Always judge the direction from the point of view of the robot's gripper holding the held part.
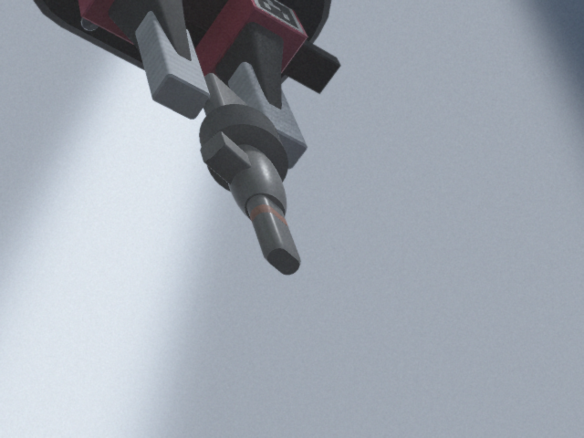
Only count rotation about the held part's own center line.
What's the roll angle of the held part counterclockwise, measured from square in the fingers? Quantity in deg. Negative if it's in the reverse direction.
14
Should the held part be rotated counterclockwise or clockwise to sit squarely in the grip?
clockwise
